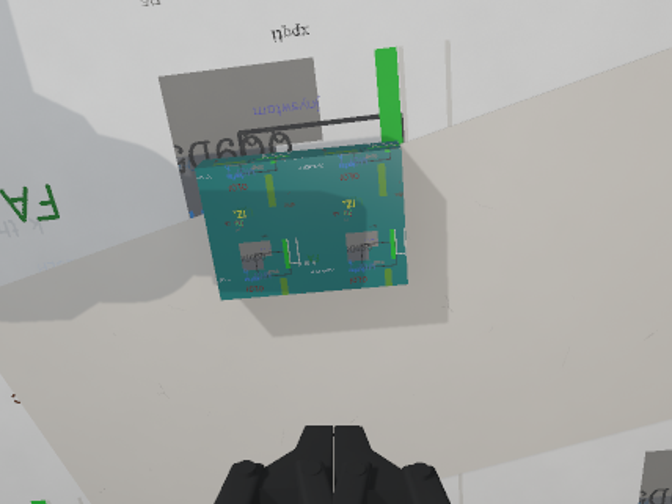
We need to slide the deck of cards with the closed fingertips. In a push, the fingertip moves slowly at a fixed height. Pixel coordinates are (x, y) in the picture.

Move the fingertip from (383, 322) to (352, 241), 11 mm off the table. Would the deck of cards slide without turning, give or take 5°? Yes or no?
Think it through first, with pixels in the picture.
In the picture, it goes mostly up.
The center of mass is at (306, 222).
The push's line passes right of the center of mass.
Pushing up, right of the center of mass, turns it counterclockwise.
Answer: No
